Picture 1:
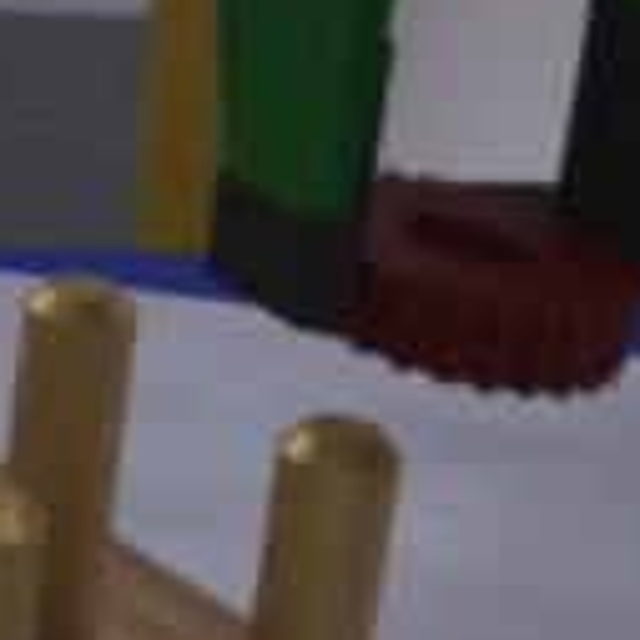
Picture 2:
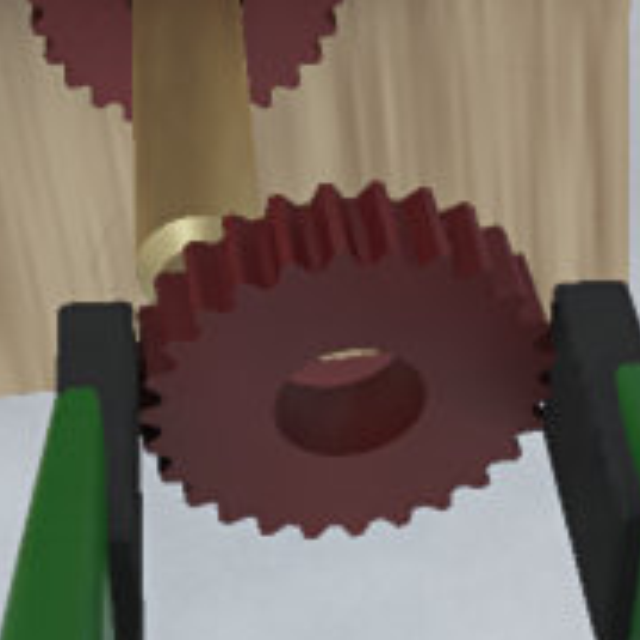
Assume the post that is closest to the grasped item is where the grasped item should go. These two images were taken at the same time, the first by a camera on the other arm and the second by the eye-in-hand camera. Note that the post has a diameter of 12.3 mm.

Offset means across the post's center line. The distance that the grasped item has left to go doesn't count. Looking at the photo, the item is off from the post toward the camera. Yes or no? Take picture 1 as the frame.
No
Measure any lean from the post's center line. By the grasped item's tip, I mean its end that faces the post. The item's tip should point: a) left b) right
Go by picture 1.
b
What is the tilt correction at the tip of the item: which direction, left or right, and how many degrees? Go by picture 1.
Right, 7°
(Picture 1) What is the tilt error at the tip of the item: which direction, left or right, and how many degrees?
Left, 7°
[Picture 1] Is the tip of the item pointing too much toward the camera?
No
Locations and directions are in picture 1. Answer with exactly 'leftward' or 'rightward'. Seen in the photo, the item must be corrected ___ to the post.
leftward
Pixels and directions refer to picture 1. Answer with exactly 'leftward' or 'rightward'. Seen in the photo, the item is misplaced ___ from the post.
rightward
